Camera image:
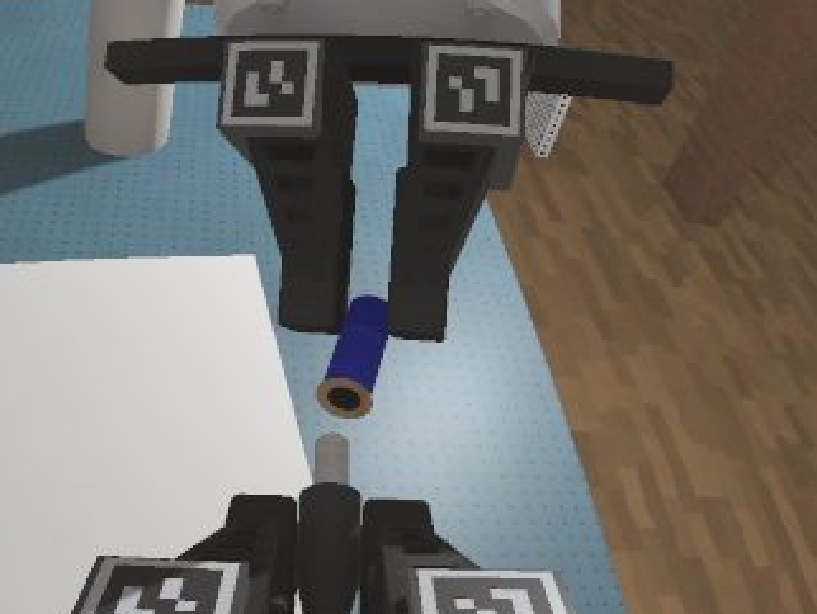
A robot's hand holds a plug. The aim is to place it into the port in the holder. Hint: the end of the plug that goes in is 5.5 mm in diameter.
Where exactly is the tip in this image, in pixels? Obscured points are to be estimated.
(332, 439)
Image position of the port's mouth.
(344, 398)
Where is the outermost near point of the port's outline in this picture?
(347, 387)
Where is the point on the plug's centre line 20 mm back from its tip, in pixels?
(328, 550)
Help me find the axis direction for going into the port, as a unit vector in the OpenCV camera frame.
[0.23, -0.76, 0.61]
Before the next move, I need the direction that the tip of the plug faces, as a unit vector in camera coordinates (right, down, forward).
[0.02, -0.84, 0.54]
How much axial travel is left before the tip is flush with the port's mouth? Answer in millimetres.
7.9 mm
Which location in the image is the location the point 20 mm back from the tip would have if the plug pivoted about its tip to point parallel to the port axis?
(301, 540)
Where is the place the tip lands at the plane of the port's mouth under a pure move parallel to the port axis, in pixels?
(343, 404)
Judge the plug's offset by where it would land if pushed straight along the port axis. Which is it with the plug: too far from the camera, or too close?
Too far from the camera, 1.5 mm.
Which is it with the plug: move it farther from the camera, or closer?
Move it closer to the camera, 1.5 mm.
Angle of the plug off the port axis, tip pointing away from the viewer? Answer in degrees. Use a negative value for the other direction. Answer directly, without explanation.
-4
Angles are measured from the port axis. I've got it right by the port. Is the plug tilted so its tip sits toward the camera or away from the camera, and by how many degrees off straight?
Tip toward the camera, 4°
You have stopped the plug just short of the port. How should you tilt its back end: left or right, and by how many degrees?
Left, 13°
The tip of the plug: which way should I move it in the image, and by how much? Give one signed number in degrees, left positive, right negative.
-13°
